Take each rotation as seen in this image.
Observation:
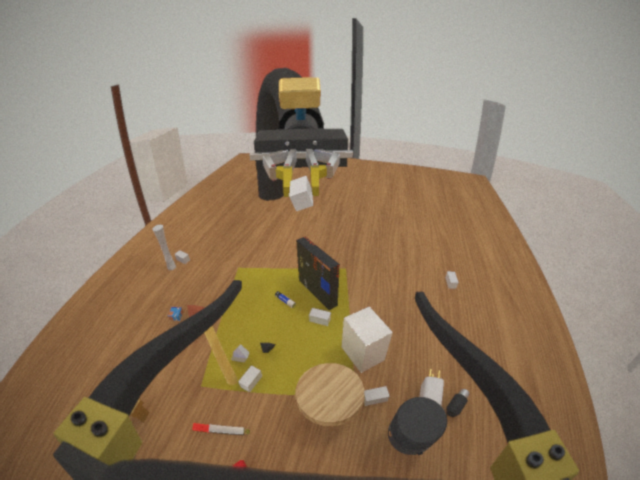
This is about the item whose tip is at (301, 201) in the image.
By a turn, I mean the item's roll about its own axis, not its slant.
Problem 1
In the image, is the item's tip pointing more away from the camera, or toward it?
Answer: Toward
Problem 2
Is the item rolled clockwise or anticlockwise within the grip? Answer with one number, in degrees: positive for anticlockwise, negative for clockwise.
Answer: 20
